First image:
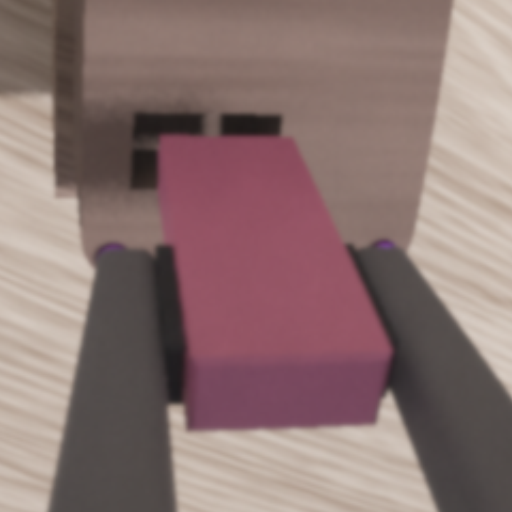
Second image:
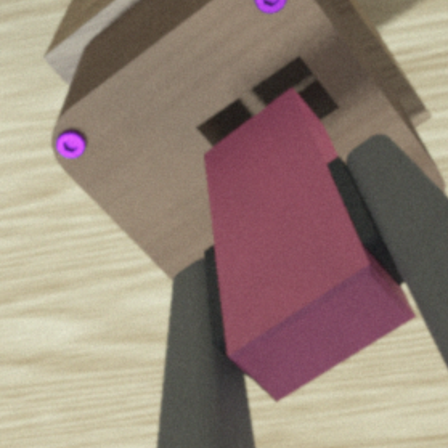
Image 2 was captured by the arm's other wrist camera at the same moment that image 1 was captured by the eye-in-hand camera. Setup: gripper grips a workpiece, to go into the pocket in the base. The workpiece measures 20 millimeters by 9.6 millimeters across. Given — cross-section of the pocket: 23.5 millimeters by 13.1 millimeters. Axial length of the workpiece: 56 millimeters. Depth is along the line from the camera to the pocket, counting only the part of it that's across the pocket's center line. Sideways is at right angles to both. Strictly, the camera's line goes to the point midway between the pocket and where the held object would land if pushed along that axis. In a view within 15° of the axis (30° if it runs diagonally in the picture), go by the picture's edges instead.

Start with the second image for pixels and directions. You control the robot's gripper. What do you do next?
Swing the workpiece's tail end 3° left, pivoting on its tip. Shift the workpiece 1.4 mm right and 1.3 mm closer to the camera. Then guide it straight in.

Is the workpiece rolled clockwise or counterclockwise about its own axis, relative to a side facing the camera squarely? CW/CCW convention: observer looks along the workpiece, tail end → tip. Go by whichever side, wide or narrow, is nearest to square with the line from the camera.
counterclockwise
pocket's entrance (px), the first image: (206, 152)
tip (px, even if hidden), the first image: (224, 163)
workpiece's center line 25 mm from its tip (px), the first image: (247, 244)
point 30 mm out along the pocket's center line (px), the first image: (244, 245)
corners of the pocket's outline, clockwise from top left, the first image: (133, 112), (283, 113), (274, 189), (130, 190)
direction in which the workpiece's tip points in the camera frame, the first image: [0.00, -0.43, 0.90]
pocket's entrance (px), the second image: (266, 117)
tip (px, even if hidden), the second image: (262, 138)
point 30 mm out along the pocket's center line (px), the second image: (282, 202)
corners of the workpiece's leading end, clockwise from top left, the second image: (208, 153), (290, 91), (317, 123), (236, 183)
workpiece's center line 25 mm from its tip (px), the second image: (282, 207)
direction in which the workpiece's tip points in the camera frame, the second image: [0.00, -0.43, 0.90]
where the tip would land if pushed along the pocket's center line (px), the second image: (260, 124)
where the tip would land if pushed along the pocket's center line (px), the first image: (218, 149)
